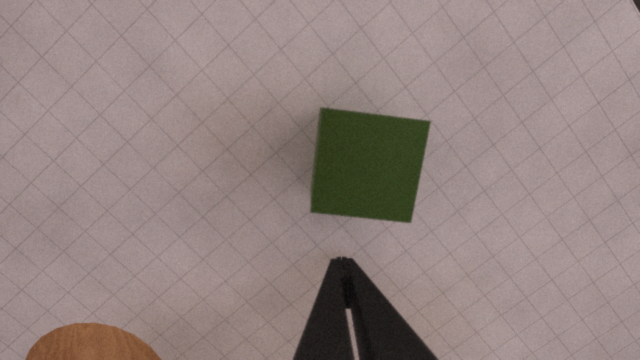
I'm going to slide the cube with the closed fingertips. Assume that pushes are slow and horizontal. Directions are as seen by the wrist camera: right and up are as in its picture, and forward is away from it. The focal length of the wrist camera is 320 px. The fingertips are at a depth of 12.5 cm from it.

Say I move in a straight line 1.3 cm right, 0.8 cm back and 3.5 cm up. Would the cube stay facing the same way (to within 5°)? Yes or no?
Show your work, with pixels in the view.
The push goes from (341, 271) to (377, 182).
In the view, it goes mostly up.
The center of mass is at (360, 159).
The push's line passes right of the center of mass.
Pushing up, right of the center of mass, turns it counterclockwise.
Answer: No
